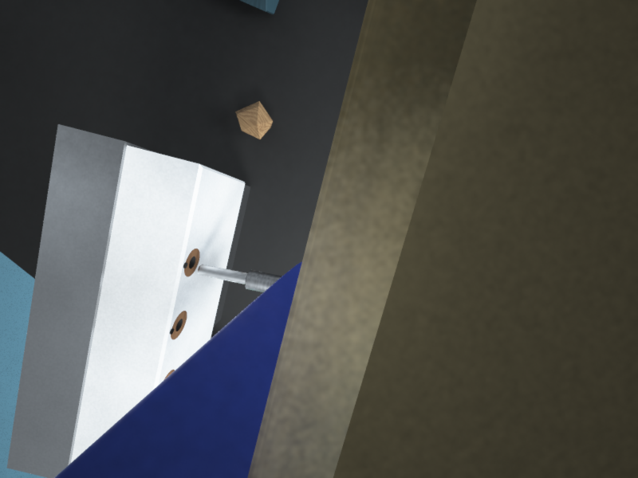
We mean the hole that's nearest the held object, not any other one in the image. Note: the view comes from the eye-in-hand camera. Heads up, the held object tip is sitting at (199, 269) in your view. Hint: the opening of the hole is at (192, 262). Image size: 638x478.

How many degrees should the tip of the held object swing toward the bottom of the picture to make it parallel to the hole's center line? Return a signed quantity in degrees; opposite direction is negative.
-3
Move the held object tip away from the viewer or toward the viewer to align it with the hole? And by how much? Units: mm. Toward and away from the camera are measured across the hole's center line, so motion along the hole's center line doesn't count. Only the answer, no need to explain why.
2.8 mm toward
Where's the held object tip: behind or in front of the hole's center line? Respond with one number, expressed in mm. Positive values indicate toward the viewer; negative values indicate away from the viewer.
-2.8
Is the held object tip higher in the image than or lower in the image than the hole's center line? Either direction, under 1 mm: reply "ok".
Lower
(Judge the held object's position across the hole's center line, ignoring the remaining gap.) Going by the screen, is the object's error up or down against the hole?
The error is down on the screen.
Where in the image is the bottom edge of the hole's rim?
(190, 268)
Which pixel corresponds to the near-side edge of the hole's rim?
(189, 261)
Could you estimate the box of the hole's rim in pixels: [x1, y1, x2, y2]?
[188, 256, 195, 268]
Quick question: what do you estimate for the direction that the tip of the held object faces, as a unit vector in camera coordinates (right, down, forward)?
[-0.98, -0.20, -0.01]
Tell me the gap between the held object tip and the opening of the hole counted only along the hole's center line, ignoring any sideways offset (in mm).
2.1
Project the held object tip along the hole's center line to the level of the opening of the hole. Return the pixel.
(193, 267)
